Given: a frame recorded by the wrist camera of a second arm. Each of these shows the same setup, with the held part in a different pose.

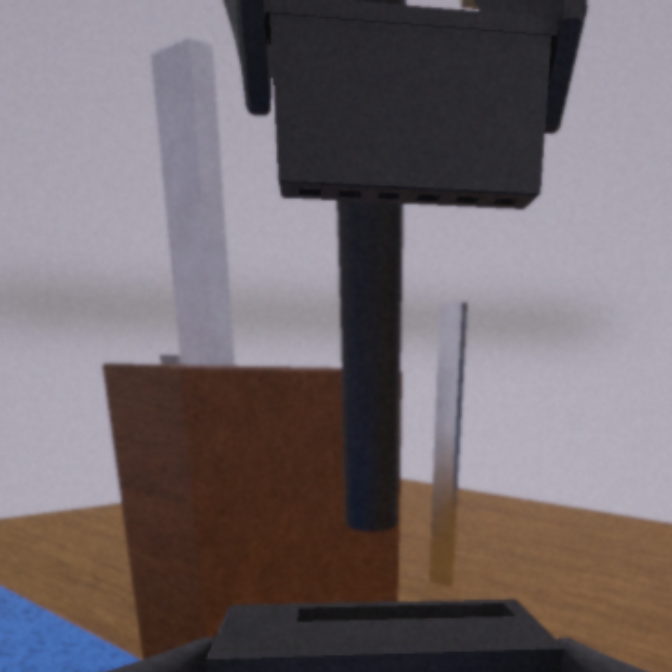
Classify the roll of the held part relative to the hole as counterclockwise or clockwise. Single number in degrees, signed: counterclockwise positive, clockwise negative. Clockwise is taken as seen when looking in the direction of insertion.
0
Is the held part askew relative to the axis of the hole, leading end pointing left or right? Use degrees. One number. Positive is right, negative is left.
0
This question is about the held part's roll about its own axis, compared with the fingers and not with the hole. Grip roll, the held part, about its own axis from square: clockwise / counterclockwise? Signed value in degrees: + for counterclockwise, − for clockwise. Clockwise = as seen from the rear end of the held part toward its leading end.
0
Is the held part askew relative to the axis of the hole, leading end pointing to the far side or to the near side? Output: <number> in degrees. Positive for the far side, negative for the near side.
0
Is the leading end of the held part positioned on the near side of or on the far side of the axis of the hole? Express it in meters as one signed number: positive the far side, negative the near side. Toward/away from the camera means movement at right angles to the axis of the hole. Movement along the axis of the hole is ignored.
0.0000
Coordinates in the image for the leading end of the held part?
[409, 197]
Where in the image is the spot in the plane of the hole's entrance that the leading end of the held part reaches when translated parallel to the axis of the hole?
[405, 612]

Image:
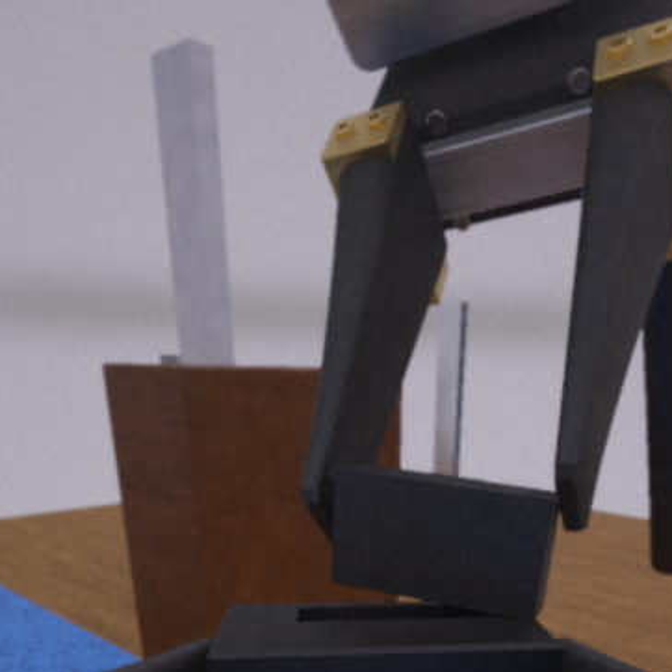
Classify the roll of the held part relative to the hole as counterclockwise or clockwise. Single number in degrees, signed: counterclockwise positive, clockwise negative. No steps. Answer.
-27
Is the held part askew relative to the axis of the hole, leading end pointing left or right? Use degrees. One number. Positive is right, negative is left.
-4
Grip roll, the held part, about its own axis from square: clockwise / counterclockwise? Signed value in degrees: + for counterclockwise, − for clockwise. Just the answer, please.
0
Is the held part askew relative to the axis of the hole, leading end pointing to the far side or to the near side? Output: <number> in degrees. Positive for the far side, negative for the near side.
4
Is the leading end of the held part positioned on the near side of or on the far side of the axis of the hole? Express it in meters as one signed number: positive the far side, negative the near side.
0.0016
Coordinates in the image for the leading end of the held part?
[435, 595]
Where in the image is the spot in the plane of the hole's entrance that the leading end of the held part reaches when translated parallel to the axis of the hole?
[435, 610]

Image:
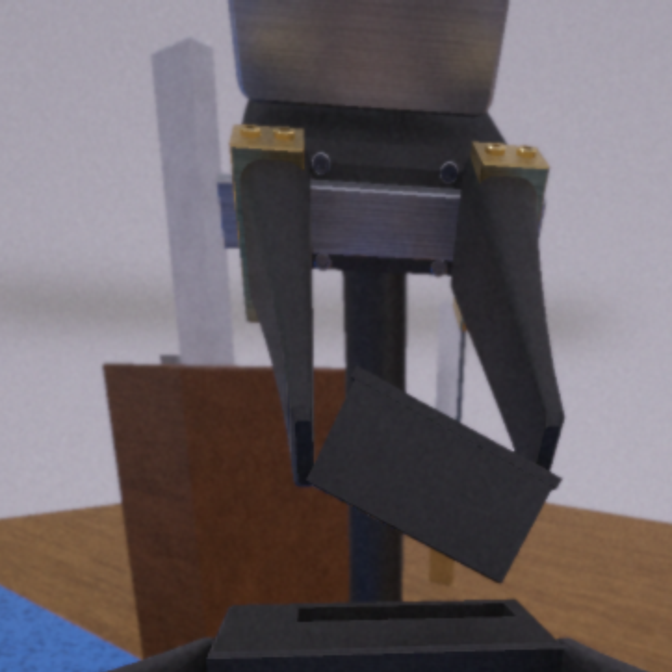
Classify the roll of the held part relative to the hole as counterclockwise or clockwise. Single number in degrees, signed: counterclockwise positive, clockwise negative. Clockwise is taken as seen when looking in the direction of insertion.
-9
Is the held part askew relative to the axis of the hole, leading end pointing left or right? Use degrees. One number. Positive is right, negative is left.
-27
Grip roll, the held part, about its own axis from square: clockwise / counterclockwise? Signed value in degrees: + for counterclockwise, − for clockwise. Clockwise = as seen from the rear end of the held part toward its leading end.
-7
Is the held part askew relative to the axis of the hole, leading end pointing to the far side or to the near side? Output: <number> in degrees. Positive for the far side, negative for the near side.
-11
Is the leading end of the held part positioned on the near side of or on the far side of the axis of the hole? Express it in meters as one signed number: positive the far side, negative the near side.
0.0032
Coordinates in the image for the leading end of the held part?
[404, 534]
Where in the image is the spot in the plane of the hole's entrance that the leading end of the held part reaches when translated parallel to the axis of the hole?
[404, 607]

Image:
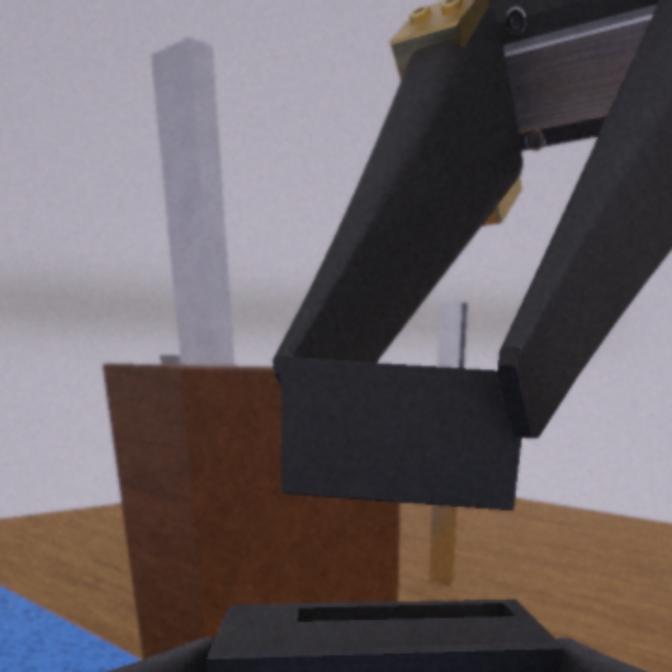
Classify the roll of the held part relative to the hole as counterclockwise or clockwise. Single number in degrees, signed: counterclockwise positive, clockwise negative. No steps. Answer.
-12
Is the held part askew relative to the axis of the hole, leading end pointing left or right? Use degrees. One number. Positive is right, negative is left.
-3
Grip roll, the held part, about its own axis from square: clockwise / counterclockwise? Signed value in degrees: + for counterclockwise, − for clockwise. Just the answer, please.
25
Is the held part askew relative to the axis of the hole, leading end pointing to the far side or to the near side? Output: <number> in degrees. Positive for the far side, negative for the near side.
1
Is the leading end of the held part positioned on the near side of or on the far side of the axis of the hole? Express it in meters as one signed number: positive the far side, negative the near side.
-0.0022
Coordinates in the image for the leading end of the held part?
[399, 499]
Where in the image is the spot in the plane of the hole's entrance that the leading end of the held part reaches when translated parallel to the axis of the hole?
[398, 615]

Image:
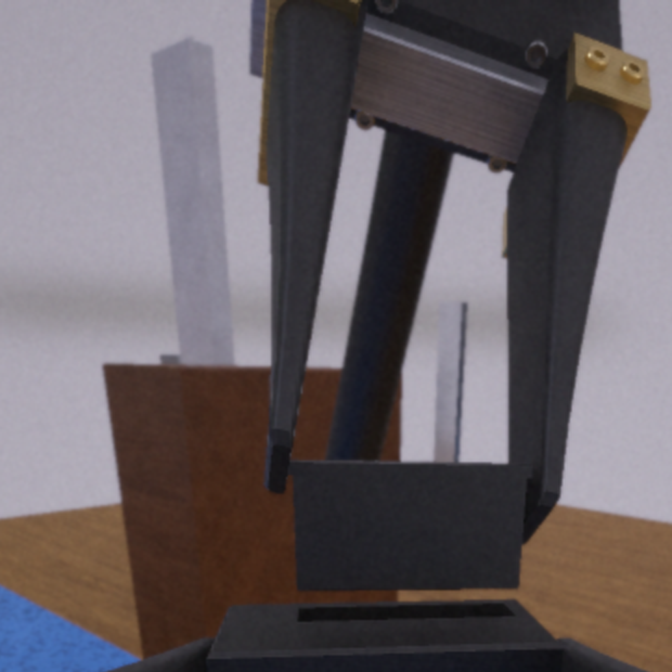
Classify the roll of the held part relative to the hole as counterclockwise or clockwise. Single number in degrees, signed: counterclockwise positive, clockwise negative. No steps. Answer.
0
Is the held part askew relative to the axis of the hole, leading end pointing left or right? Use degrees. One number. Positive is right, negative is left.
0
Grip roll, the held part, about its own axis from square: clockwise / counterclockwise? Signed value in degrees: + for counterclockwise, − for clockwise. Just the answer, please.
-1
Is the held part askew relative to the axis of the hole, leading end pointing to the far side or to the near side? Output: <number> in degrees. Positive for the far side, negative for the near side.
-2
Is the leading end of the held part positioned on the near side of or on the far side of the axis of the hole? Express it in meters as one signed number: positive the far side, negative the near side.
-0.0023
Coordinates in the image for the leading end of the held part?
[407, 585]
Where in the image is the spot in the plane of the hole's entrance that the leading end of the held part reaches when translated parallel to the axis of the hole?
[407, 615]

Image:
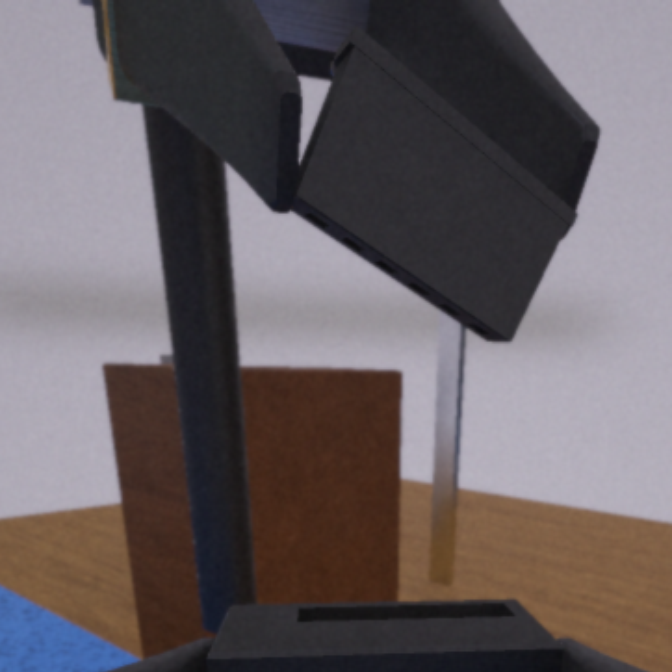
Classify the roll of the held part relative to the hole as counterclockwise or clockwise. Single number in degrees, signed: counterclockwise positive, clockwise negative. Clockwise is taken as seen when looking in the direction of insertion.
15
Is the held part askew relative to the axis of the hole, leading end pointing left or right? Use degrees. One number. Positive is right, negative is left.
-25
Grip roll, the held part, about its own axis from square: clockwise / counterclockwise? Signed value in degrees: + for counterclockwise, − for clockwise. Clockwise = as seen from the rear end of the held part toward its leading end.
-1
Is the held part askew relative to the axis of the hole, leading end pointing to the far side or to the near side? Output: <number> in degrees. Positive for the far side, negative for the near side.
-5
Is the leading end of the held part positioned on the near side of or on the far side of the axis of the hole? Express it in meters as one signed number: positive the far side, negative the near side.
-0.0022
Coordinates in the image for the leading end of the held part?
[403, 278]
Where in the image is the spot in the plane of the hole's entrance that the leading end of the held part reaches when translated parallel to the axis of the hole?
[401, 615]

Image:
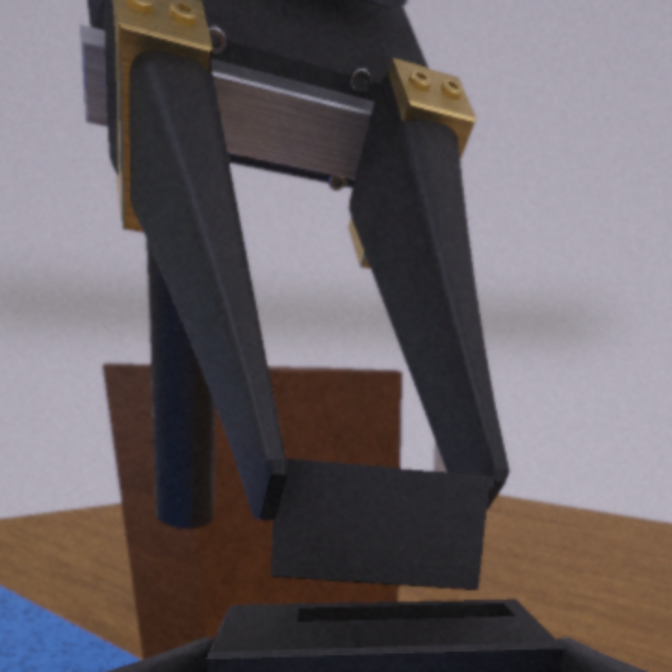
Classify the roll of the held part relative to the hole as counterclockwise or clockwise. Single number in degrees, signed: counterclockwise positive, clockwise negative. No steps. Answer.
-2
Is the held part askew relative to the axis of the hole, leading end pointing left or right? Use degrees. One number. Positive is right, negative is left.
-4
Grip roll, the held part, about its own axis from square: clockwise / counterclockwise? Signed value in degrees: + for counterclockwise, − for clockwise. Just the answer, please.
-18
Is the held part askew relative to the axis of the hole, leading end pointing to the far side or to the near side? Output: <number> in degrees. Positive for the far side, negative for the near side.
-7
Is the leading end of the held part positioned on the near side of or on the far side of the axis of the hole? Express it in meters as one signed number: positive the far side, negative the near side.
0.0074
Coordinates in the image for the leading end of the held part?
[375, 581]
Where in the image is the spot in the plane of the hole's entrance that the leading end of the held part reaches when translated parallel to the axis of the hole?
[375, 601]

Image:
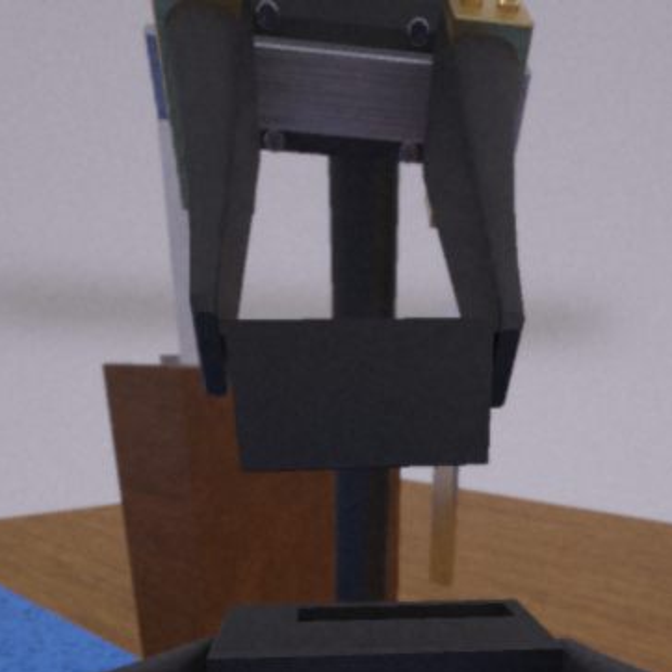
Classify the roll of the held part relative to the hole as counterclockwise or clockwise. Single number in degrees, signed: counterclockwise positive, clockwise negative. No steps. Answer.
0
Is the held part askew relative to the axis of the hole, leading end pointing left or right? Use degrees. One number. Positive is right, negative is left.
1
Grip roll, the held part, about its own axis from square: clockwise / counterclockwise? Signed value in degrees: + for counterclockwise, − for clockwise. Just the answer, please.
0
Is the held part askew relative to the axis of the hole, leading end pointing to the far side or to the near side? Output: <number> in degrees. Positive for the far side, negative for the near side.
5
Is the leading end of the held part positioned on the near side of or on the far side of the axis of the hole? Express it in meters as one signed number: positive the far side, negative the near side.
-0.0068
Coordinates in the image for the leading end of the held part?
[365, 464]
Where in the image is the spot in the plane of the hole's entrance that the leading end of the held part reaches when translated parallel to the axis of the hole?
[367, 622]
